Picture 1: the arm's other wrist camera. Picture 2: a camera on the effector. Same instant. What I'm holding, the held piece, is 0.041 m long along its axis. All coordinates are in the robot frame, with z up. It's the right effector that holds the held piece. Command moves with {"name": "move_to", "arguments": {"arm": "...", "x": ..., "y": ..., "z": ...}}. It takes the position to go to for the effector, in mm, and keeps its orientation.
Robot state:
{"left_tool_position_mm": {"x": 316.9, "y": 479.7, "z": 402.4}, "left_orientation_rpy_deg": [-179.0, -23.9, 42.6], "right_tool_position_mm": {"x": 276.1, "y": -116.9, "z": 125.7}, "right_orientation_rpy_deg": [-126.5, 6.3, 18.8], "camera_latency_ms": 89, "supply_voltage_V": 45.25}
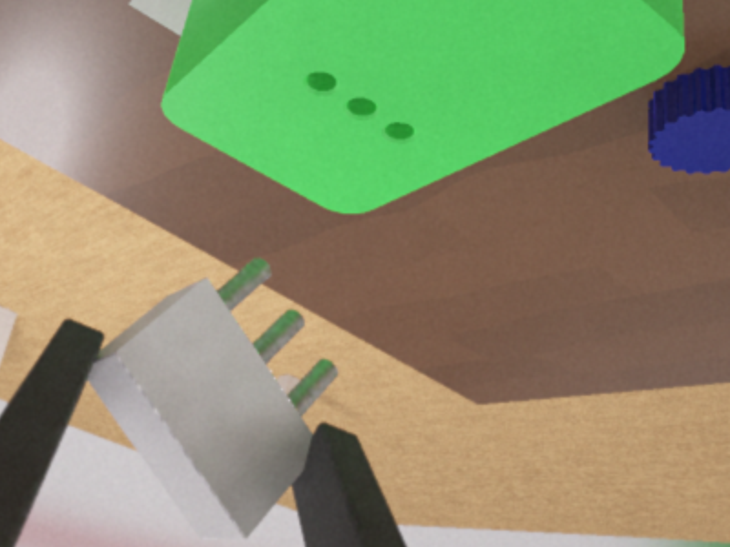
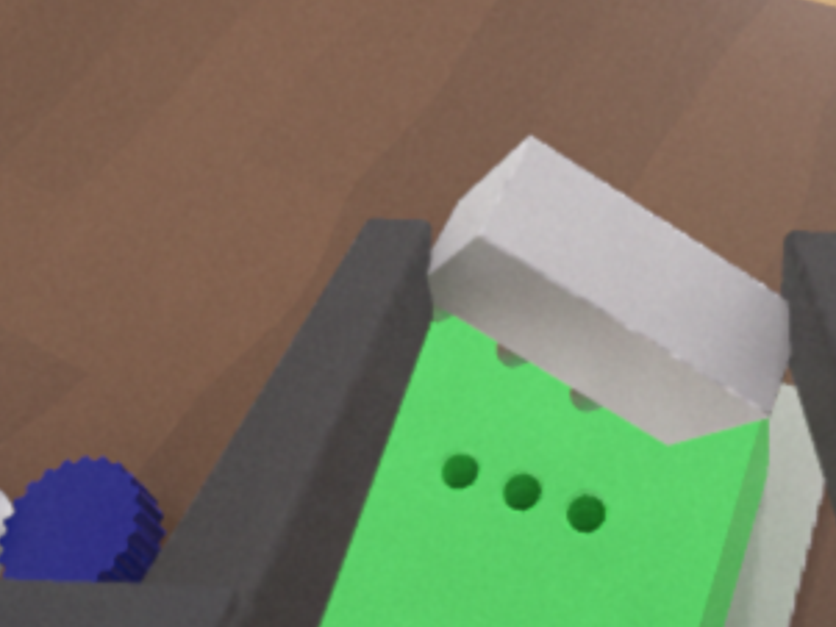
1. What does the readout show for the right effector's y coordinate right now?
-116.9
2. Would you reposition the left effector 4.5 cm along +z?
{"name": "move_to", "arguments": {"arm": "left", "x": 316.9, "y": 479.7, "z": 447.4}}
